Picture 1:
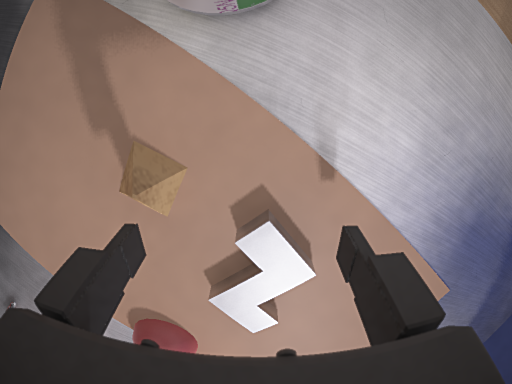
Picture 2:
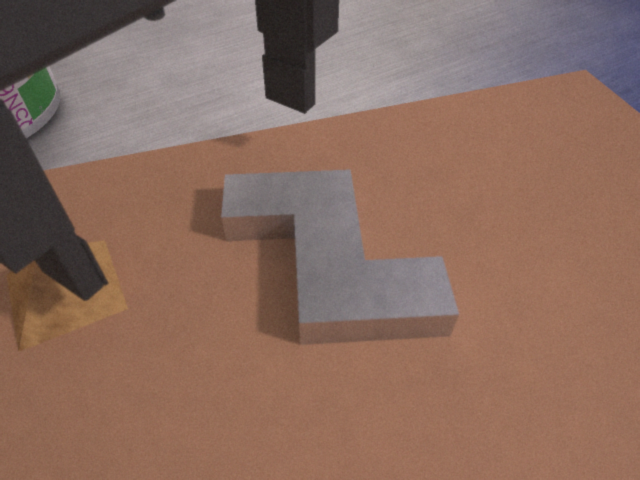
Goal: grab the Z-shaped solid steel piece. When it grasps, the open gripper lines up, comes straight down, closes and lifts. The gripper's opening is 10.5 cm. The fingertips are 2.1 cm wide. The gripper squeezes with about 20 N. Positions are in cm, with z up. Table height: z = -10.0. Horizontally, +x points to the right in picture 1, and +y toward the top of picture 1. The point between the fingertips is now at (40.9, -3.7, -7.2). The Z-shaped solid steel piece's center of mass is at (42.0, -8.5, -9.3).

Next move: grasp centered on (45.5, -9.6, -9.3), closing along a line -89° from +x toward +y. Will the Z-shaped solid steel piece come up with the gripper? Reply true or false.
false
